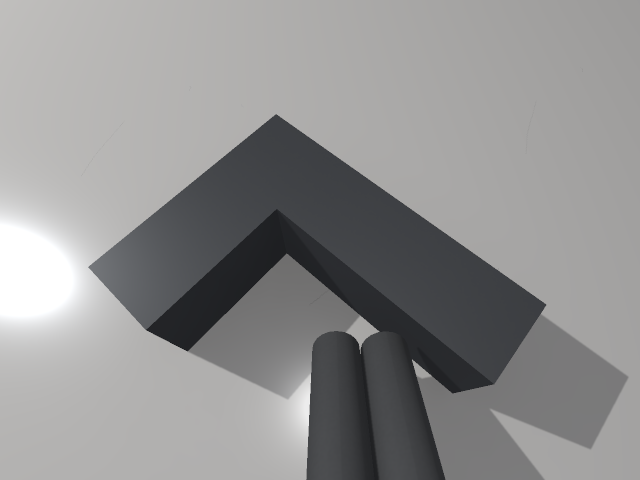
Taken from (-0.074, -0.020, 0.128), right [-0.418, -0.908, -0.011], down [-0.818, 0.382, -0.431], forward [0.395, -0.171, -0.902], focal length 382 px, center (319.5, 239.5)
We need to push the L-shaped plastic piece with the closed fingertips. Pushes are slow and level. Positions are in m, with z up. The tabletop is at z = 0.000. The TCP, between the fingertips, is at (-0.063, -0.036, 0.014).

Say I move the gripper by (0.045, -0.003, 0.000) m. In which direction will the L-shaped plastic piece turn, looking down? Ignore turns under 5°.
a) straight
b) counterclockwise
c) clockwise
b
